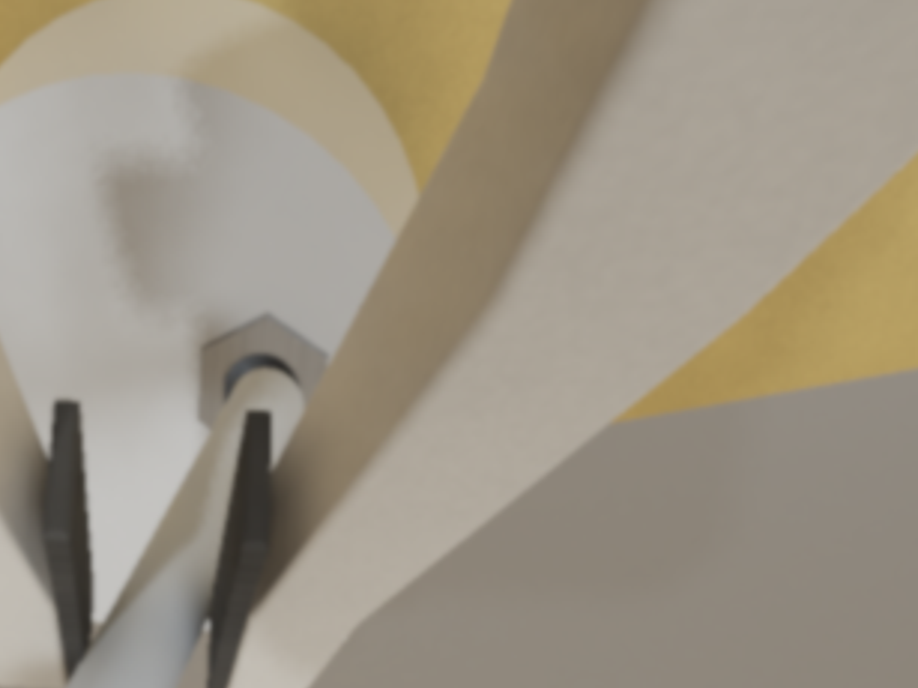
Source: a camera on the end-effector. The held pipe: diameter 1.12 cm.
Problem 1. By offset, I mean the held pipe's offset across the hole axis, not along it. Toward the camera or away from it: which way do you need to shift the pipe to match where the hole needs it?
Away
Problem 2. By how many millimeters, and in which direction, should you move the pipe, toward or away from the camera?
10.6 mm away from the camera
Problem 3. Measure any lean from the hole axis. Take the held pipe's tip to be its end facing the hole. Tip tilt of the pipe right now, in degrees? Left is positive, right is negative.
-11°
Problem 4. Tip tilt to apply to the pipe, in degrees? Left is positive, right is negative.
+11°
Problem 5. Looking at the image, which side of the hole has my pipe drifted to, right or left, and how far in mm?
Right, 1.5 mm
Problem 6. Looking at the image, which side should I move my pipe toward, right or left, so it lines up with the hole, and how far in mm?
Left, 1.5 mm
